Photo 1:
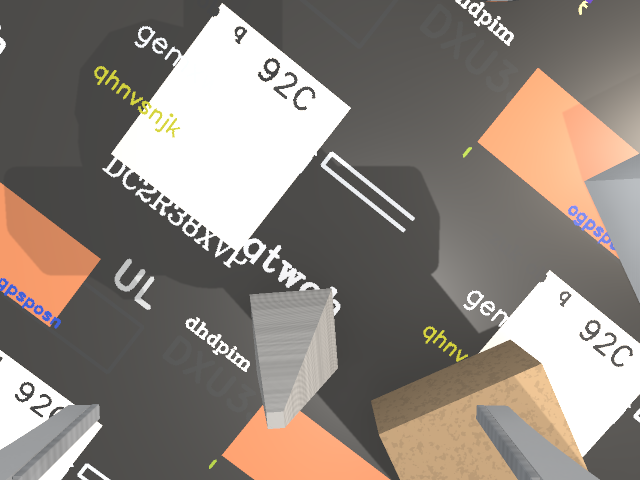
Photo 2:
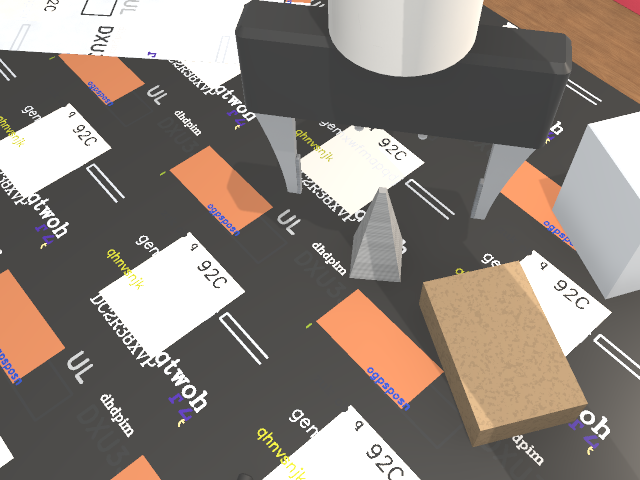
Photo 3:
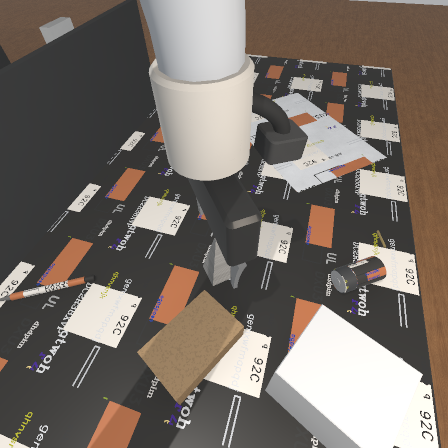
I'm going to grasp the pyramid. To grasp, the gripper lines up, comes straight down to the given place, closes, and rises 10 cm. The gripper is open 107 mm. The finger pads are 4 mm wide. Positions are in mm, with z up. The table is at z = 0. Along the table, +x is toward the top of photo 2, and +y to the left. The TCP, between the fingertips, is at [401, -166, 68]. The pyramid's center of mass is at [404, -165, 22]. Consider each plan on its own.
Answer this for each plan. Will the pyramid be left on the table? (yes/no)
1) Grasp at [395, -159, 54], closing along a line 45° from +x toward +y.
yes
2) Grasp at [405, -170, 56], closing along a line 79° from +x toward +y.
no
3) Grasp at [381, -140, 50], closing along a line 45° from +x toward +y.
yes
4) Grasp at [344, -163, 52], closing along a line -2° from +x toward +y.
yes
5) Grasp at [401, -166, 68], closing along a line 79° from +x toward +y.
no
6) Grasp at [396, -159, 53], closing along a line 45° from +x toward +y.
yes
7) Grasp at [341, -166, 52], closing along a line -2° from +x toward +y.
yes
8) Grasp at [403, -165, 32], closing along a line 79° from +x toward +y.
no
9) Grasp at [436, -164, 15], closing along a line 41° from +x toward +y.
yes
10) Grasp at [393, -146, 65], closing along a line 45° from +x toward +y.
yes
